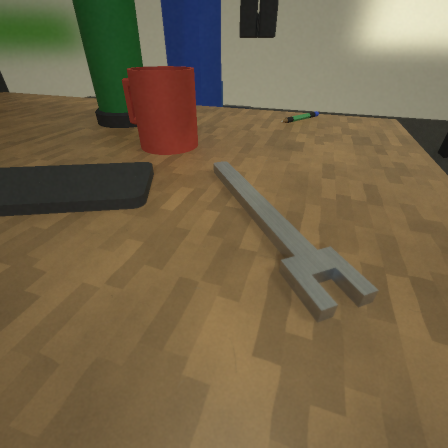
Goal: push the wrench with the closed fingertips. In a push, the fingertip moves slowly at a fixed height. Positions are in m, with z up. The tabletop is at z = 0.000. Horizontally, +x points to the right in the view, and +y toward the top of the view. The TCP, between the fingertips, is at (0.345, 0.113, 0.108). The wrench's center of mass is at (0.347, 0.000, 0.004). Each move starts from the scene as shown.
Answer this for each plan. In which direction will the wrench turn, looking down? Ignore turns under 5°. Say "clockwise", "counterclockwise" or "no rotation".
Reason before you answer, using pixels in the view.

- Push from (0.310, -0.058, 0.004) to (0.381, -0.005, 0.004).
Center of mass: (265, 216)
Path: (208, 277) to (315, 220)
Looking along the push, its line passes 0.024 m right of the center of mass.
Pushing on the right turns it counterclockwise.
Answer: counterclockwise

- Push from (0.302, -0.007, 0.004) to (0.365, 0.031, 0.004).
Center of mass: (265, 216)
Path: (200, 221) to (283, 194)
Looking along the push, its line passes 0.018 m left of the center of mass.
Pushing on the left turns it clockwise.
Answer: clockwise

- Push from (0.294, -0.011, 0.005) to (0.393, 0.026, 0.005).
Center of mass: (265, 216)
Path: (188, 224) to (319, 198)
Looking along the push, its line passes 0.008 m left of the center of mass.
Pushing on the left turns it clockwise.
Answer: clockwise

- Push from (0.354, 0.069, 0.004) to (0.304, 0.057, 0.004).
Center of mass: (265, 216)
Path: (263, 175) to (208, 180)
Looking along the push, its line passes 0.066 m right of the center of mass.
Pushing on the right turns it counterclockwise.
Answer: counterclockwise

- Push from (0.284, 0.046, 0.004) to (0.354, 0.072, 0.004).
Center of mass: (265, 216)
Path: (184, 186) to (263, 174)
Looking along the push, its line passes 0.065 m left of the center of mass.
Pushing on the left turns it clockwise.
Answer: clockwise
